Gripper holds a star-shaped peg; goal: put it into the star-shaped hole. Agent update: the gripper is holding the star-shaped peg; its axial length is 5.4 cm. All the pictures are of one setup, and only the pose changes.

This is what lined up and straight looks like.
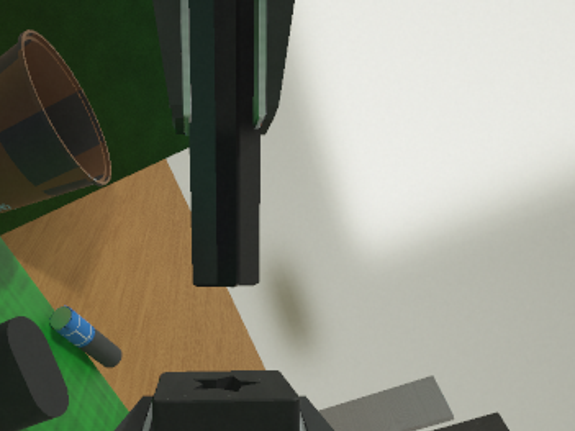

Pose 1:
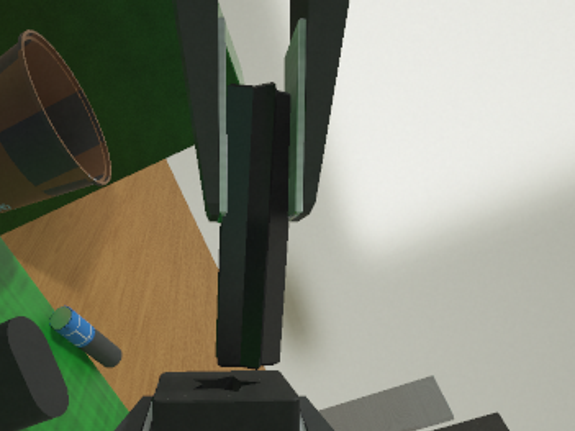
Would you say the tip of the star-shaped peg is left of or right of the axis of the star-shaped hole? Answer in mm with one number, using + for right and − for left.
5
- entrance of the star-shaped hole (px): (223, 383)
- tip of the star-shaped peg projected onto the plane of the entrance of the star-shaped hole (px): (244, 382)

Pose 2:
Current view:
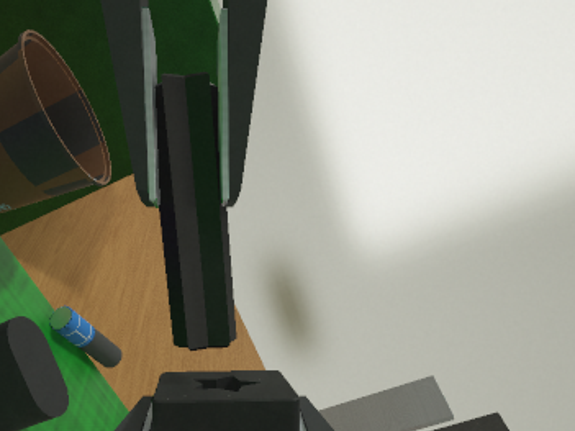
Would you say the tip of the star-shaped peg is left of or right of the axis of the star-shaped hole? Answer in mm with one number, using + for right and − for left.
-4
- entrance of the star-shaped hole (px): (223, 383)
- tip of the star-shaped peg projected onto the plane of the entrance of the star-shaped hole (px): (207, 378)

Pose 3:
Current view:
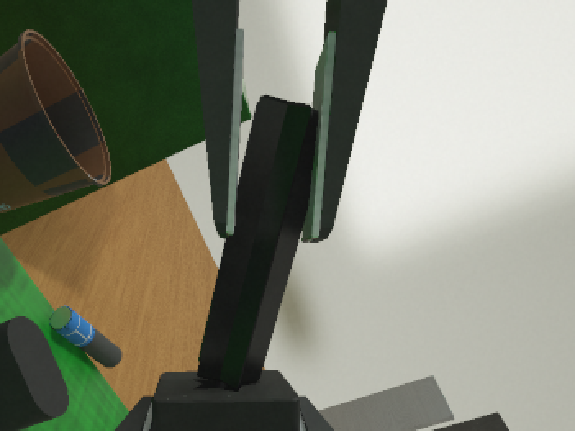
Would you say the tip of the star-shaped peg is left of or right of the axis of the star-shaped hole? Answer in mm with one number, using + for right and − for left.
0
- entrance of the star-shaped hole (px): (223, 383)
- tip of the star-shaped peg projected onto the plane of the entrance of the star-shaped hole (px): (224, 383)

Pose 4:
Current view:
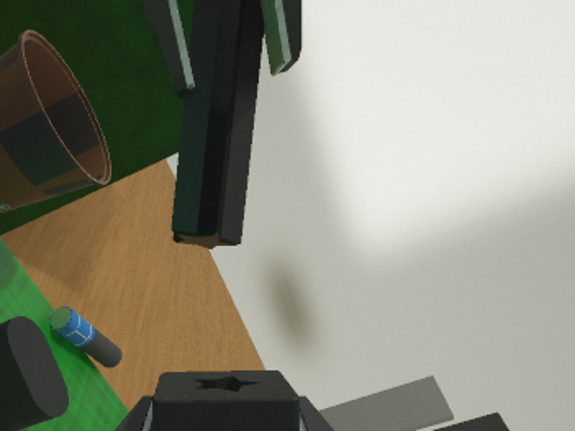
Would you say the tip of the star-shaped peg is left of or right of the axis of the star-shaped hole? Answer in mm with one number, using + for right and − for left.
-4
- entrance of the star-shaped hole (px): (223, 383)
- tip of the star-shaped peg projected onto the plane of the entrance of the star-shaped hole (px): (205, 386)

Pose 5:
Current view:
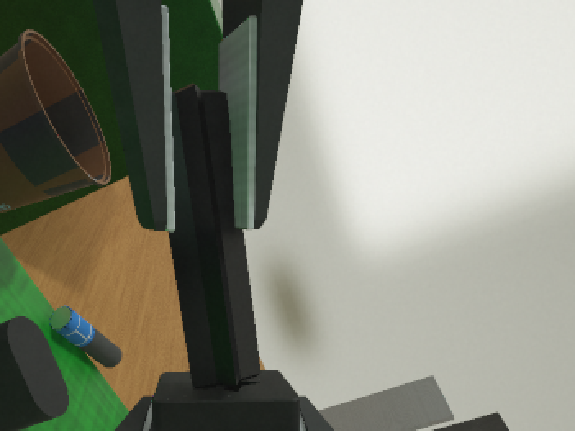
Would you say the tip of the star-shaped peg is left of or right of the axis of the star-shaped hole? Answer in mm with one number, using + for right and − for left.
0
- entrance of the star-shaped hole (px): (223, 383)
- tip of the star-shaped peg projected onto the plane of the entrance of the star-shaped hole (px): (224, 390)

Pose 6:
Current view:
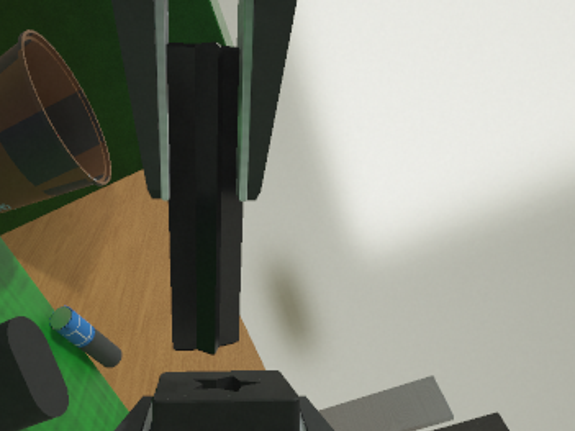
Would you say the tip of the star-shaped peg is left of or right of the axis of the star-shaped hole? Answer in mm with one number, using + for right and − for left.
-4
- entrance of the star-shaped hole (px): (223, 383)
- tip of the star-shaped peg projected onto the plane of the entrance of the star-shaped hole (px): (203, 384)
